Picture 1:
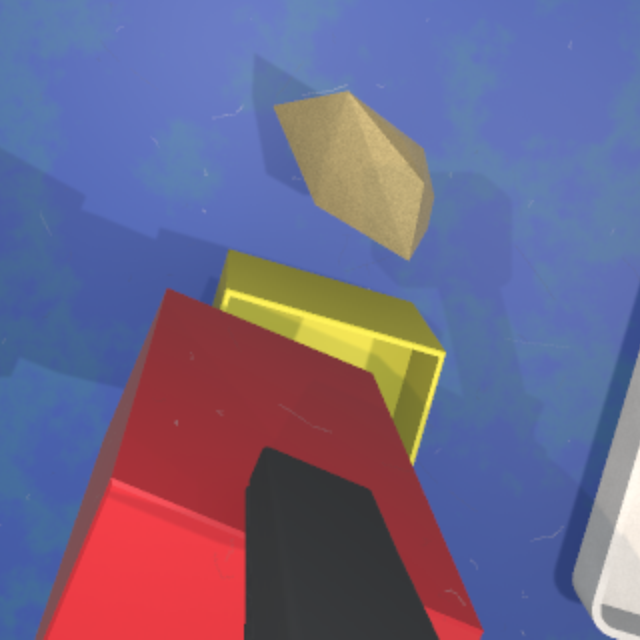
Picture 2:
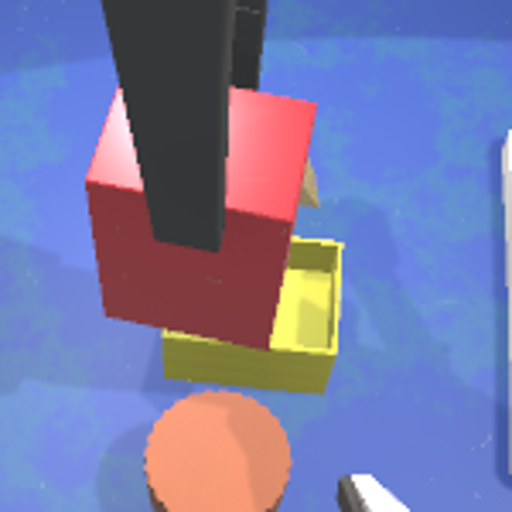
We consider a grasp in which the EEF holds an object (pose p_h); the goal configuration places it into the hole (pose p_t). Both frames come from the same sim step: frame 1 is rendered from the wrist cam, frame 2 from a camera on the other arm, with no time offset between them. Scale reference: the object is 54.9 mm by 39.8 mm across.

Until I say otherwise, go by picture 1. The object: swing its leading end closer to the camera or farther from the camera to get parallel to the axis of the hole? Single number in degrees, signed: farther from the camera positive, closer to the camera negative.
0
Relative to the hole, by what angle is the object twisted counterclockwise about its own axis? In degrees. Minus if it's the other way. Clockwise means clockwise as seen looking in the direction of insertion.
-6
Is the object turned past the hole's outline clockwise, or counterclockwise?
clockwise
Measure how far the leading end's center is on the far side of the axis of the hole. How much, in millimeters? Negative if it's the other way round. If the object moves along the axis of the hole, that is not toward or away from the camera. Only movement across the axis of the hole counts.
-4.2
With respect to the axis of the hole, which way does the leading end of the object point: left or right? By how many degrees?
1 degree left
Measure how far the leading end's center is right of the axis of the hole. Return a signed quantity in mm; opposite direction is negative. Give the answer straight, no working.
-18.4
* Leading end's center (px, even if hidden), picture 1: (238, 404)
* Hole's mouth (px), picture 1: (312, 403)
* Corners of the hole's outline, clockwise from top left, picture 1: (229, 296), (439, 357), (395, 510), (185, 449)
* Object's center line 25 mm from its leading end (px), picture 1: (239, 461)
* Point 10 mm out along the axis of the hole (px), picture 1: (316, 423)
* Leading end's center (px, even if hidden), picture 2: (199, 282)
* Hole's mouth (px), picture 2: (254, 288)
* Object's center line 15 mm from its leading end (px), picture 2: (200, 260)
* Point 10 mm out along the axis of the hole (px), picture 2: (256, 274)
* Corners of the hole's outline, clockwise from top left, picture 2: (180, 229), (338, 244), (332, 350), (166, 333)
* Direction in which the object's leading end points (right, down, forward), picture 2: [0.01, 0.51, 0.86]
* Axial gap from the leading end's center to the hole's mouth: 5.6 mm
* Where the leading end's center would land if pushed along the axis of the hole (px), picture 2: (199, 290)
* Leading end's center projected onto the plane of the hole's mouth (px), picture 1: (238, 393)
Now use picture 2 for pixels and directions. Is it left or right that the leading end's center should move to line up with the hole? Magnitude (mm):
18.8 mm right
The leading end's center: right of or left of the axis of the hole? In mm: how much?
18.8 mm left
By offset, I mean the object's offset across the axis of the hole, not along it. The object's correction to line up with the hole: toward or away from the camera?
Away
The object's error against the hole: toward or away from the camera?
Toward
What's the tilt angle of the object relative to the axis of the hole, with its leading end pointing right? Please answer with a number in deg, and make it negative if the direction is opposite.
0
